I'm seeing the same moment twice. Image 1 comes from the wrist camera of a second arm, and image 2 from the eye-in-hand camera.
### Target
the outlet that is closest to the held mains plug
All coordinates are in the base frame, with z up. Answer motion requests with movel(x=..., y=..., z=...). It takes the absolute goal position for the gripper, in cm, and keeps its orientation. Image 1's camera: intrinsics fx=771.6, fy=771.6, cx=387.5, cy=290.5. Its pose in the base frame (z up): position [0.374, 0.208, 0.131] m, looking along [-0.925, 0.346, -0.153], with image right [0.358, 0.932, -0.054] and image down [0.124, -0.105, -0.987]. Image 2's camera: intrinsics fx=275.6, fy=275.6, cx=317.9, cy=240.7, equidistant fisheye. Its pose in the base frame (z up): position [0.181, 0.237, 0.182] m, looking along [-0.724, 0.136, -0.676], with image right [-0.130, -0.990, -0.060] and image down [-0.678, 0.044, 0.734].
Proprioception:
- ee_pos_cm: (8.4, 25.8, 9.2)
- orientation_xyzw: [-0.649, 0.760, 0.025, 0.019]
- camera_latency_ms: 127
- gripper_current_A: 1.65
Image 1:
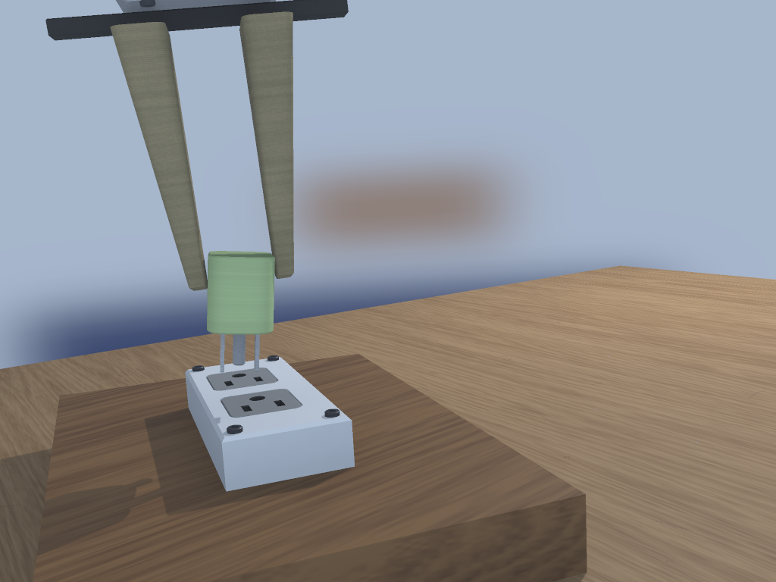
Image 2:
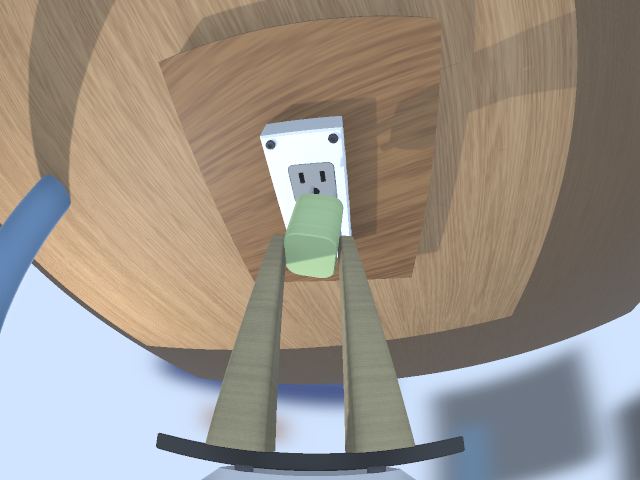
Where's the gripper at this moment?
(8.4, 25.8, 9.2)

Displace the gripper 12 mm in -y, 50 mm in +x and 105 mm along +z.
movel(x=13.4, y=24.6, z=19.7)

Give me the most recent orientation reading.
[-0.649, 0.760, 0.025, 0.019]
